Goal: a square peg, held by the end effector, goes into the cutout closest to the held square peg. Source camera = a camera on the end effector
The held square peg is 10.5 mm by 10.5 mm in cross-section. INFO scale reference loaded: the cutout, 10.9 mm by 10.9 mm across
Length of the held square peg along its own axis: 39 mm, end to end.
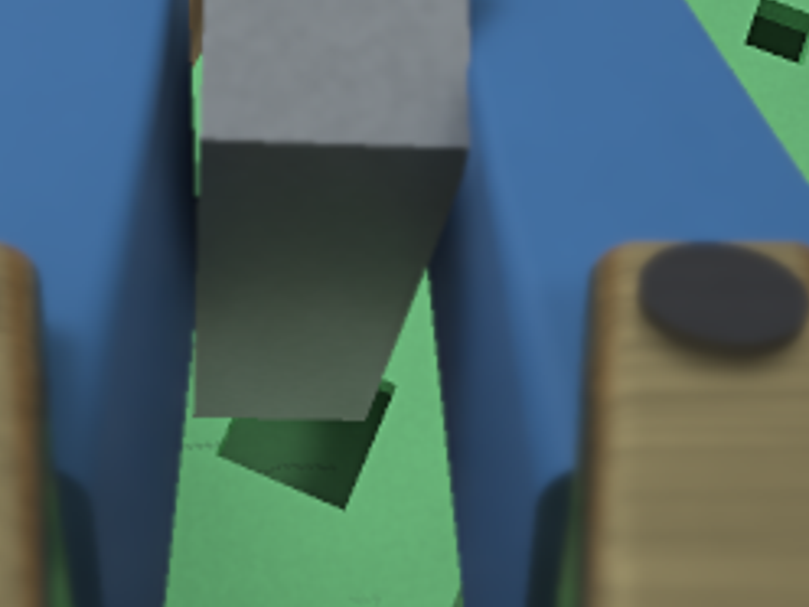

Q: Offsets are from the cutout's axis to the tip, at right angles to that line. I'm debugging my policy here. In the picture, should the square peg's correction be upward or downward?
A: Upward

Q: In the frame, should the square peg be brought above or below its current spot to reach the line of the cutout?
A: Above

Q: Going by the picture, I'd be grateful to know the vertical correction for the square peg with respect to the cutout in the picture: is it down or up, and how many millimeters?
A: Up, 1.7 mm

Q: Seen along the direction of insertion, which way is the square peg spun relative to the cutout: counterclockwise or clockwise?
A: It's spun counterclockwise.

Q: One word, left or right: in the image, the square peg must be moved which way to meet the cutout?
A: right

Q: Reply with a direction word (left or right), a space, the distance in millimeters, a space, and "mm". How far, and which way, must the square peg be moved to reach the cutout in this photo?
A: right 2.6 mm

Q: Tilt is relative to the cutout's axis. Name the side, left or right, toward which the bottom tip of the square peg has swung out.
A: left

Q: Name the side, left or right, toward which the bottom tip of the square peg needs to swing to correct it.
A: right
